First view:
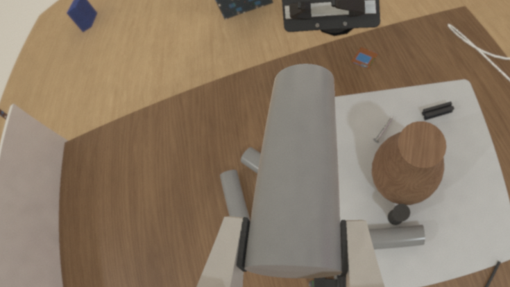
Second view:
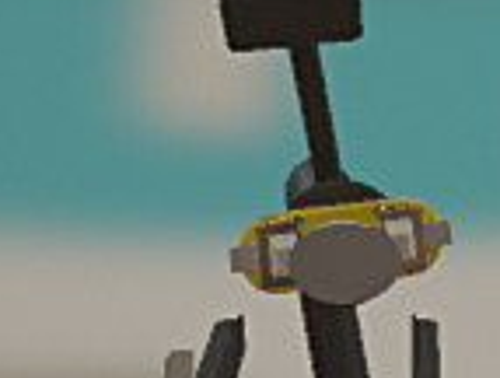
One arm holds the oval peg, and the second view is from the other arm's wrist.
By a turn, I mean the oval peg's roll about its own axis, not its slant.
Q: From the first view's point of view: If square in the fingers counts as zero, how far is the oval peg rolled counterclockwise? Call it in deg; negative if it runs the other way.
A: 6
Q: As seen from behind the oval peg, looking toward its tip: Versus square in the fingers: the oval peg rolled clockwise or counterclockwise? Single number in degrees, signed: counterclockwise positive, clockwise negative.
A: 6
